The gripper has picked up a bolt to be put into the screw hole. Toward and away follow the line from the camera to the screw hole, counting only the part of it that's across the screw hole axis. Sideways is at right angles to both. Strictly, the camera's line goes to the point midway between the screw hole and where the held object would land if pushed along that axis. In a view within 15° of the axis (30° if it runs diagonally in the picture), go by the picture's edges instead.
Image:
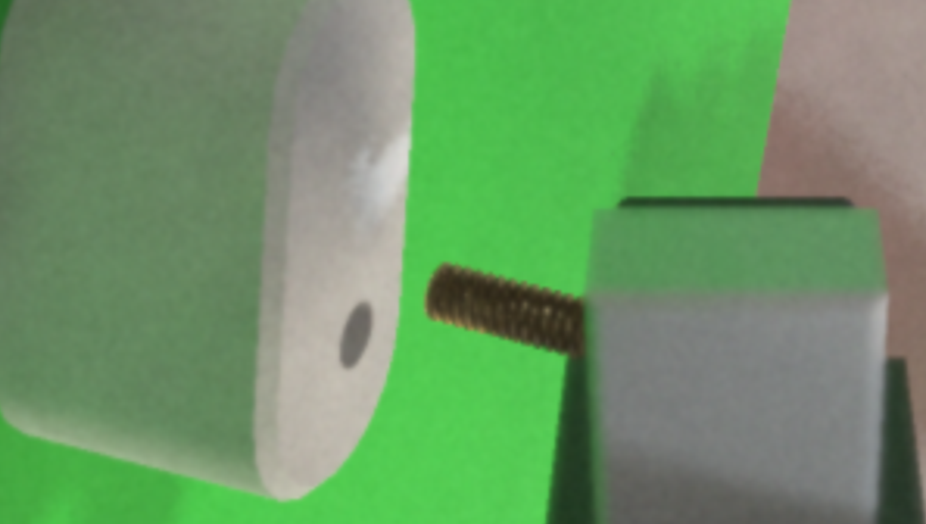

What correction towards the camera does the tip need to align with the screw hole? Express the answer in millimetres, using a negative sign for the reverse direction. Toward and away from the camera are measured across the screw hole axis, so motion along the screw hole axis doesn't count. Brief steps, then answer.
Tip at [437, 289], screw hole at [356, 334]
Gap along the axis ≈ 5.7 mm
Pushed straight in, it lands at [375, 276]
Its miss has a component of 3.1 px away from the camera
Scale that way ≈ 4.89 px/mm
Offset = 3.1 / 4.89 = 0.6 mm
Final answer: 0.6
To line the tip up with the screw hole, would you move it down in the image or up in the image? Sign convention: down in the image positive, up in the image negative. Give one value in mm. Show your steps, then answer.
Tip at [437, 289], screw hole at [356, 334]
Gap along the axis ≈ 5.7 mm
Pushed straight in, it lands at [375, 276]
Its miss has a component of 61.1 px up in the image
Scale that way ≈ 12.64 px/mm
Offset = 61.1 / 12.64 = 4.8 mm
Final answer: 4.8
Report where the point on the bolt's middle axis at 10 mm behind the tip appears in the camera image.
[545, 318]
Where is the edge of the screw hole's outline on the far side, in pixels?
[370, 337]
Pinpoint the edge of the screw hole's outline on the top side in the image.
[366, 300]
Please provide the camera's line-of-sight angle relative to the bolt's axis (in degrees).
66°
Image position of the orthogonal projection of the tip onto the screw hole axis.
[418, 349]
